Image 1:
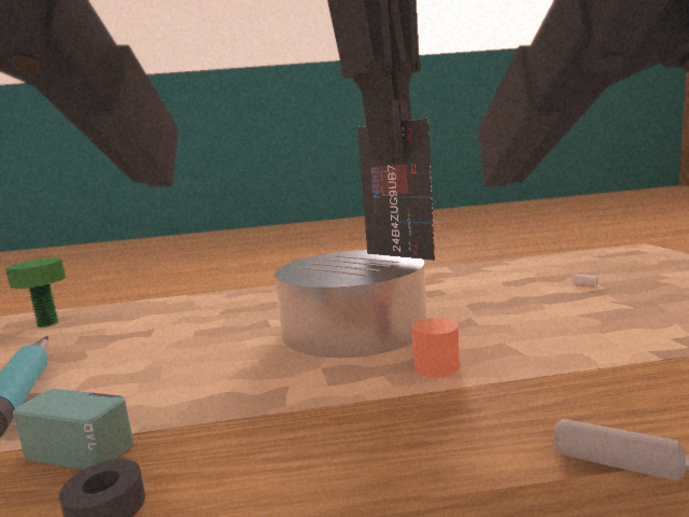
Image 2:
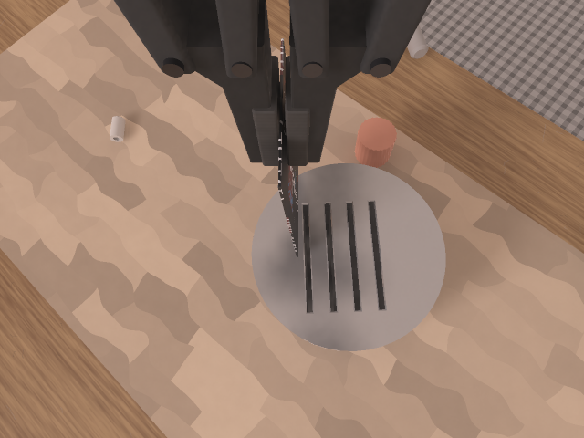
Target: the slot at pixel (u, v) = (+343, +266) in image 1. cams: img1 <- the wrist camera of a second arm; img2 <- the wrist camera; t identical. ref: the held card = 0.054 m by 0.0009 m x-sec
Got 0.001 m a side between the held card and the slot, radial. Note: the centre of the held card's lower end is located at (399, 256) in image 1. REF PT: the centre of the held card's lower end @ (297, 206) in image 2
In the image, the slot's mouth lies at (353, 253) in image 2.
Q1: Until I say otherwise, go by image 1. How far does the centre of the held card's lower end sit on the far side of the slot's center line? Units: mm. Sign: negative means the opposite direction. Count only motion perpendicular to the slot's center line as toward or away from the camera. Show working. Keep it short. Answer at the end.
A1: Image 1: tip at (399, 256), slot at (343, 266)
Image 2: tip at (297, 206), slot at (353, 253)
Let g be the gap along the axis, d the offset away from image 1's camera, and s the offset to the right in image 1
s ≈ 37.2 mm
In image 1 it looks 3.3 mm out along the axis: 0.97 g + 0.23 d - 0.01 s = 3.3
In image 2 it looks 13.8 mm out along the axis: 0.25 g - 0.84 d + 0.48 s = 13.8
Solving: g = 2.5 mm, d = 5.6 mm
=> 5.6
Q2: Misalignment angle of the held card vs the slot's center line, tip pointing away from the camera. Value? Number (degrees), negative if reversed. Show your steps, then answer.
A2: If it were straight, the held card would be seen about 77° from end-on
It's seen about 77° from end-on
Its upper end leans 77 - 77 = 0°
=> 0
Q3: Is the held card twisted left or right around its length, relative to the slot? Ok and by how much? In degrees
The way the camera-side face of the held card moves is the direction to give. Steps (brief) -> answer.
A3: Across its tip, its midline runs from (369, 253) to (432, 260)
Matched to the slot, that would run from (368, 254) to (433, 259)
So it's rolled about 2° left
=> 2° left
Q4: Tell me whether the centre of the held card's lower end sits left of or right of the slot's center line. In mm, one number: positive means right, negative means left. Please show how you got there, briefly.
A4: Tip at (399, 256), slot at (343, 266)
Gap along the axis ≈ 2.5 mm
Pushed straight in, it lands at (399, 260)
Its miss has a component of 56.5 px right
Scale that way ≈ 1.52 px/mm
Offset = 56.5 / 1.52 = 37.2 mm
=> 37.2
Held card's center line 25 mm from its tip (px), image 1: (396, 219)
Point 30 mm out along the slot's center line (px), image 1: (339, 221)
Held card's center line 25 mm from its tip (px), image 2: (294, 187)
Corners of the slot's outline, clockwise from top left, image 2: (346, 202), (352, 201), (361, 310), (354, 310)
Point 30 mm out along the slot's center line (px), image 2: (359, 236)
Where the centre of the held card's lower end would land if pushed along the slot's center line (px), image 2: (297, 208)
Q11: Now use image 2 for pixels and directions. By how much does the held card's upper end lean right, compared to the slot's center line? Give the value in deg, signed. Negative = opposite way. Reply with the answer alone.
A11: 0
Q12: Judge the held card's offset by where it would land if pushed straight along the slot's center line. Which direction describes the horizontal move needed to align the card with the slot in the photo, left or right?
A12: Right
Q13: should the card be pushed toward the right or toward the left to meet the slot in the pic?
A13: toward the right
